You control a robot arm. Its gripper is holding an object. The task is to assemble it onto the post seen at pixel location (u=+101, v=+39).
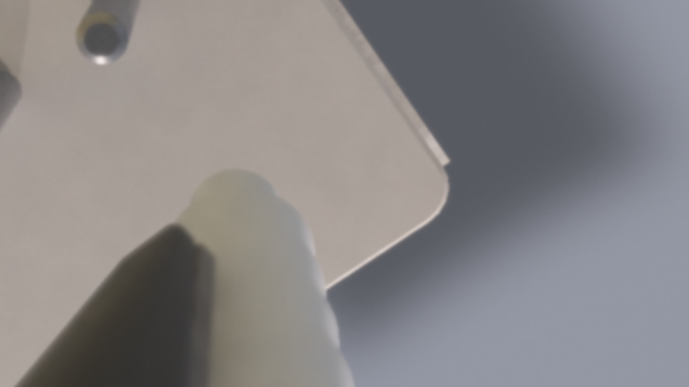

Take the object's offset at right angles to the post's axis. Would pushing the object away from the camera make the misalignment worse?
Yes

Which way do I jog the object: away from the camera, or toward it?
toward

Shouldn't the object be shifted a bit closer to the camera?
Yes

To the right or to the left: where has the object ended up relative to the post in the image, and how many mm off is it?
To the right, 17.7 mm

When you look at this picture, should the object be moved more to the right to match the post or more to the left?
left

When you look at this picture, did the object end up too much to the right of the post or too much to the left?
right
